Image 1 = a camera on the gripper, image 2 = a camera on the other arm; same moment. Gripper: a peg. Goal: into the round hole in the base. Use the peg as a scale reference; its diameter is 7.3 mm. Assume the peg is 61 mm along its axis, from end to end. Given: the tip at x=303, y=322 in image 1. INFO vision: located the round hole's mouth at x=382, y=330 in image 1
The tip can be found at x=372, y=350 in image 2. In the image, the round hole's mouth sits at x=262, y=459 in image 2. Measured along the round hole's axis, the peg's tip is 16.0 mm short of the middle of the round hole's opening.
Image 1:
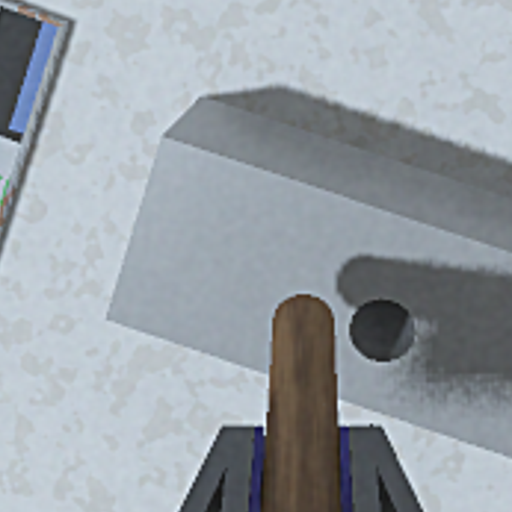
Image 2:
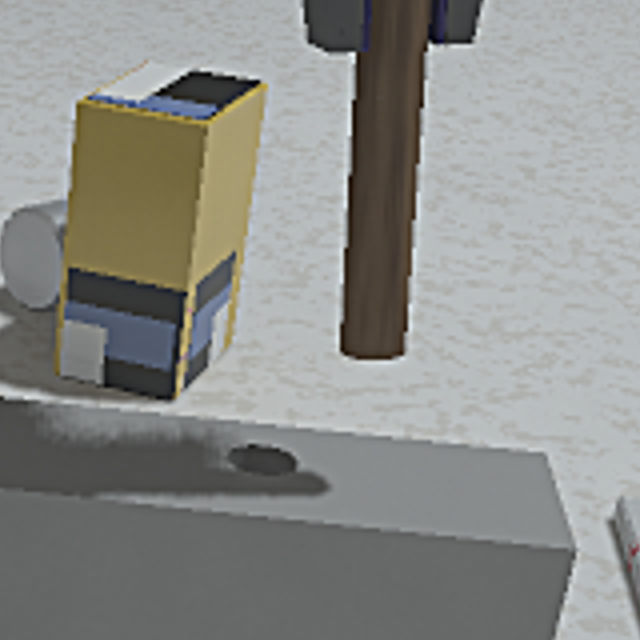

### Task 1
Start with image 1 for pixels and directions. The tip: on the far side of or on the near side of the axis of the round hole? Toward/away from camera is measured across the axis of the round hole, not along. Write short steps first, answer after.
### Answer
Image 1: tip at x=303, y=322, round hole at x=382, y=330
Image 2: tip at x=372, y=350, round hole at x=262, y=459
Let g be the gap along the axis, d the offset away from image 1's camera, and s the offset to the right in image 1
s ≈ -9.7 mm
In image 1 it looks 0.3 mm out along the axis: 0.31 g + 0.95 d + 0.08 s = 0.3
In image 2 it looks 13.7 mm out along the axis: 0.91 g + 0.4 d - 0.08 s = 13.7
Solving: g = 16.0 mm, d = -4.1 mm
Answer: Near side
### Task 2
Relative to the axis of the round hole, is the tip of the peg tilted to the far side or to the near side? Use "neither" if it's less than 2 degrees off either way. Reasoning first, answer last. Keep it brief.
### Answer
If it were straight, the peg would be seen about 18° from end-on
It's seen about 22° from end-on
Its back end leans 22 - 18 = 4° to the far side, so its tip points to the near side
Answer: Near side
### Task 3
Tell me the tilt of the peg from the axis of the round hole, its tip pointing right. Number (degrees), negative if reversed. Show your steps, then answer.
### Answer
Tip at x=303, y=322
30 mm back along its center line: x=302, y=437
If it were straight, that would be at x=277, y=413
The difference has a component of 29.2 px right
At about 10.06 px/mm, that's 29.2 / 10.06 = 2.9 mm
Its back end leans asin(2.9 / 30) = 6° that way, so its tip points left
Answer: -6
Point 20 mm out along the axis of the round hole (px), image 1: x=375, y=383
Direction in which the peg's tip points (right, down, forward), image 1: [0.04, -0.28, 0.96]
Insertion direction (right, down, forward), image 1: [0.13, -0.20, 0.97]
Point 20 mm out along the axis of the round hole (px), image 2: x=287, y=299
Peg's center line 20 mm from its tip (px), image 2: x=383, y=171
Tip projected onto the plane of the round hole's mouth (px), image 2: x=349, y=479
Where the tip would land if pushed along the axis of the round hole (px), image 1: x=314, y=285
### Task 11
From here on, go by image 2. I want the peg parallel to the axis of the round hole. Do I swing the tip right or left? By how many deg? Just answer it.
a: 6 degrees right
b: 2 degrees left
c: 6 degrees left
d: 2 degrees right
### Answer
c
